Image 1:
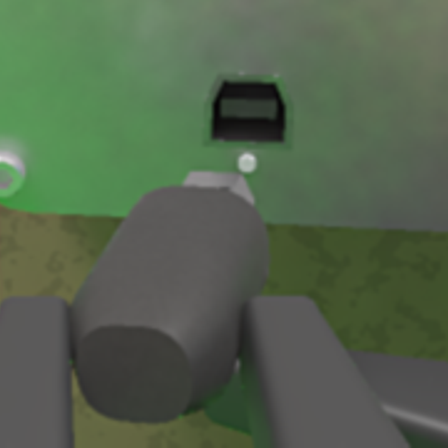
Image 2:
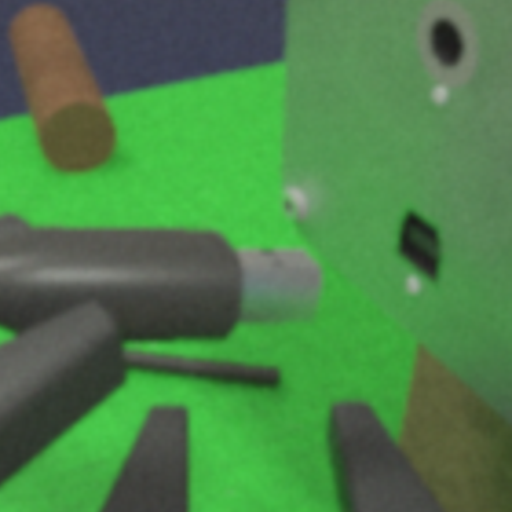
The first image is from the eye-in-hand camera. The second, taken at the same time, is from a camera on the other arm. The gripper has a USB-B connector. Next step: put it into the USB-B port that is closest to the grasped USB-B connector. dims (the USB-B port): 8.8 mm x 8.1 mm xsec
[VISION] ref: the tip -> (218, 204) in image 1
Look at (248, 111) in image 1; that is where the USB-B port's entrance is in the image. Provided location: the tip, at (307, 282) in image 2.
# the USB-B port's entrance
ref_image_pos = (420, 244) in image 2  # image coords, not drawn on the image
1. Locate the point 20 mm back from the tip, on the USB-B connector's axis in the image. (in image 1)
(182, 275)

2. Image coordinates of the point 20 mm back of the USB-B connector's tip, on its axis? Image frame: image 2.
(161, 284)

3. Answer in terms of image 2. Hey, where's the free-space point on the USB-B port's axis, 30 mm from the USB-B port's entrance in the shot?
(225, 310)

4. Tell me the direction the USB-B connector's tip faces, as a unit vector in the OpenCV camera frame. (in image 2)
[0.95, 0.04, 0.32]

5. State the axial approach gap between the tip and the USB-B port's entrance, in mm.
16

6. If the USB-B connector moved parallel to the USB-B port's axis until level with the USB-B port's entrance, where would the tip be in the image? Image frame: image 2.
(400, 250)

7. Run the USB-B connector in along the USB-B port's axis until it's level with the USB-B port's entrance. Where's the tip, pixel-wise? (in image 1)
(216, 134)

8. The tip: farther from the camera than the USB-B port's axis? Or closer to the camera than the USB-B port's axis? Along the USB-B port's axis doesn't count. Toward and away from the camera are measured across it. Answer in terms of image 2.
Farther

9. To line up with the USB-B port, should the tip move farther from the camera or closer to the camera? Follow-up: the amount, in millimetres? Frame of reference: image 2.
5 mm closer

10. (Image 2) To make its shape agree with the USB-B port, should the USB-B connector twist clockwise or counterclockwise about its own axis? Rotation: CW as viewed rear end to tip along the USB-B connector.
Clockwise

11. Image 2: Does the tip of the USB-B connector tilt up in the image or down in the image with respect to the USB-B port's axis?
Down

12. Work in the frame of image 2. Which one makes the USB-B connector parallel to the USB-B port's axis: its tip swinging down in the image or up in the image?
Up

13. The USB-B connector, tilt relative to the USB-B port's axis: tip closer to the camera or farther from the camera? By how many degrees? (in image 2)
1 degree closer

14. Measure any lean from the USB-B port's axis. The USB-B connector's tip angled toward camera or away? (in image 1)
away

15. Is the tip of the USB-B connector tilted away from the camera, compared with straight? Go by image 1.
Yes
